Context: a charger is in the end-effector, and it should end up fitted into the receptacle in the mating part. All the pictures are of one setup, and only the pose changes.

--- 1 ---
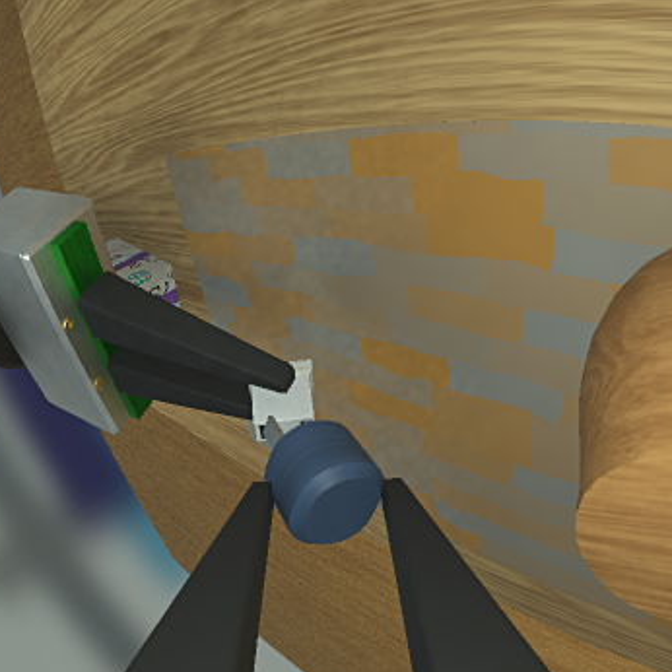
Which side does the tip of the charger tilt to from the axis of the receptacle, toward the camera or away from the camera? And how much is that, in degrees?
away, 17 degrees
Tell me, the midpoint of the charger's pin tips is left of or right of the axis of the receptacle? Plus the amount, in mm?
0 mm
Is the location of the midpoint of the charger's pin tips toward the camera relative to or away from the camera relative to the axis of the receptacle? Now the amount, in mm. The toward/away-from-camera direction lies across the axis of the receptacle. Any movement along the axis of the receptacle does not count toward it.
toward, 6 mm
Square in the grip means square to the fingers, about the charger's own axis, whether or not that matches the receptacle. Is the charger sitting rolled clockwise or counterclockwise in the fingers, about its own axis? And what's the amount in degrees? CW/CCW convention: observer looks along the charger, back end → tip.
clockwise, 23 degrees
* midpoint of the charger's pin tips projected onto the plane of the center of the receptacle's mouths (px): (285, 419)

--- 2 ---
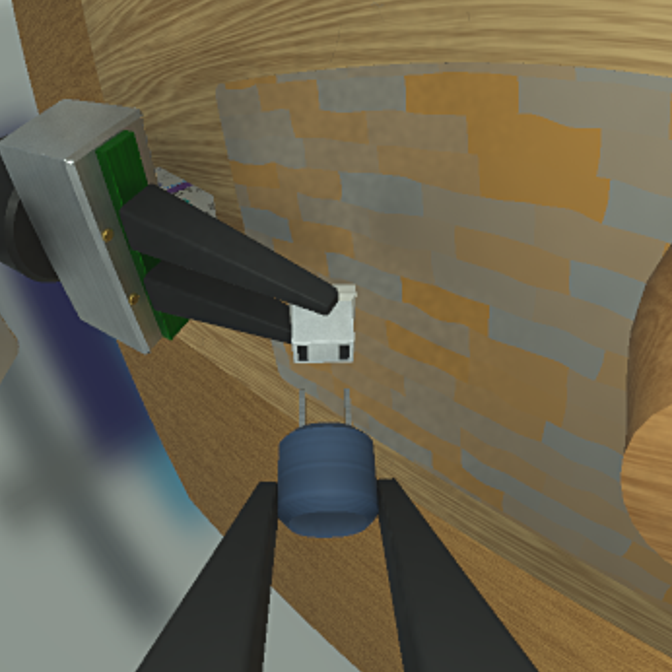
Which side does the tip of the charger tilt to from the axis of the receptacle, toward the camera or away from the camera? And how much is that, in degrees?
0 degrees
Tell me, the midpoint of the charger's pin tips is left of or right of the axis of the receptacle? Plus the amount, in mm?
0 mm
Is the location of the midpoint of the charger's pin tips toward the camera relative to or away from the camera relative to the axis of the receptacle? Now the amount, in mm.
0 mm
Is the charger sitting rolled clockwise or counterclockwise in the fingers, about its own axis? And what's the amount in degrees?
0 degrees
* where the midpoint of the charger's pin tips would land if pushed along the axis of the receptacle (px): (323, 353)

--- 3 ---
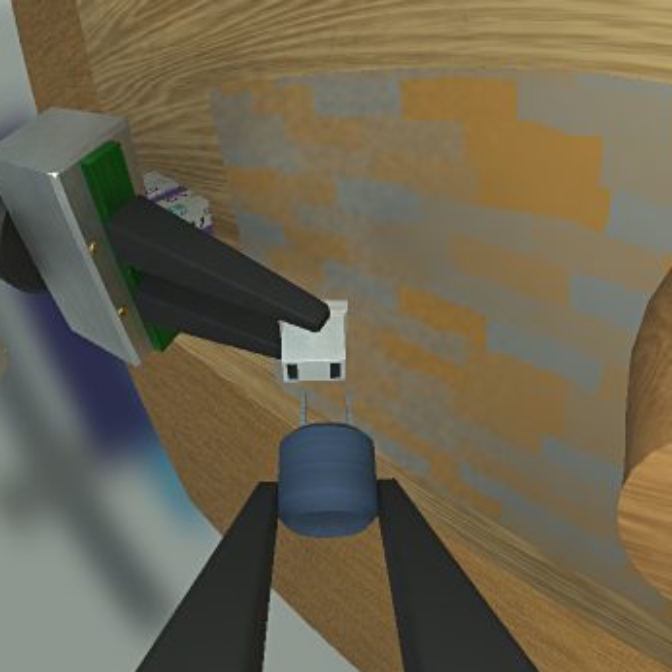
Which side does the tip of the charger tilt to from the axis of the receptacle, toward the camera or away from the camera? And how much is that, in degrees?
0 degrees
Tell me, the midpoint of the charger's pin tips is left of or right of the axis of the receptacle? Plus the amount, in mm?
right, 3 mm
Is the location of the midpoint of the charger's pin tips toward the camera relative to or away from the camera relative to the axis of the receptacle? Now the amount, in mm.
0 mm
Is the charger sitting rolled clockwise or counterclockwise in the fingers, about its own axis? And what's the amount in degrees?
0 degrees
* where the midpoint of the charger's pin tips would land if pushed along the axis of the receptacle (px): (325, 372)

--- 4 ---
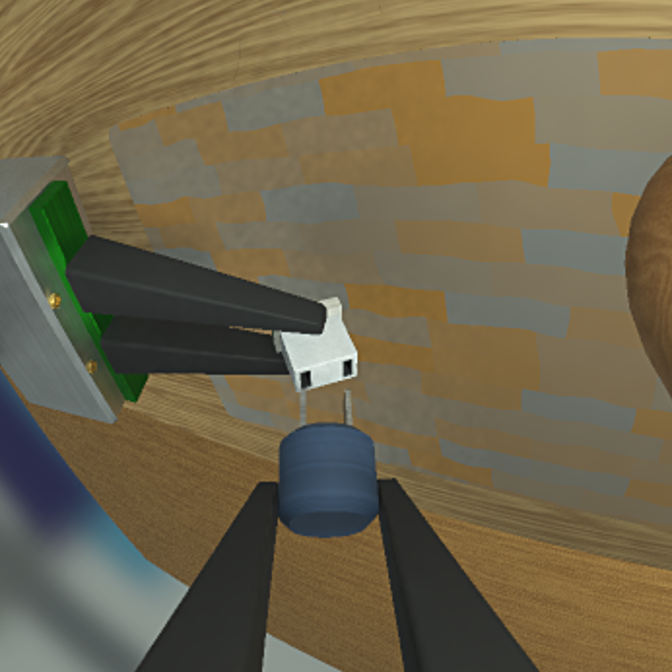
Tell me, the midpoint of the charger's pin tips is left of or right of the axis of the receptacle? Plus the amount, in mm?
left, 3 mm
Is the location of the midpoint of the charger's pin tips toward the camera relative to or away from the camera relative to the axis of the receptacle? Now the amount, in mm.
away, 3 mm
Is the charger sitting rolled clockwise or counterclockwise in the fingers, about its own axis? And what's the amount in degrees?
clockwise, 5 degrees
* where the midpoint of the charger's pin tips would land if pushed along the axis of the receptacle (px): (320, 383)

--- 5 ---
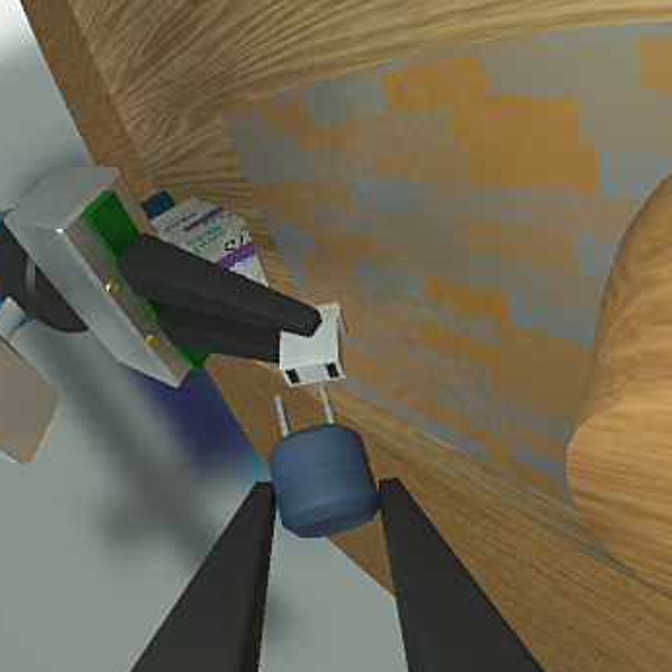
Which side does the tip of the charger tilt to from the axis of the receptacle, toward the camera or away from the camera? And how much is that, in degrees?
toward, 5 degrees
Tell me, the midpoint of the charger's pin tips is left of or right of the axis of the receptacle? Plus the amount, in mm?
left, 4 mm
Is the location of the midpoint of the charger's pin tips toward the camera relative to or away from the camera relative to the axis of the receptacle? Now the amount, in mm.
toward, 10 mm
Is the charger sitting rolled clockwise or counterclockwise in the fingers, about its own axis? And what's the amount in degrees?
counterclockwise, 10 degrees
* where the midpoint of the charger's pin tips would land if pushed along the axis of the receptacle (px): (300, 354)
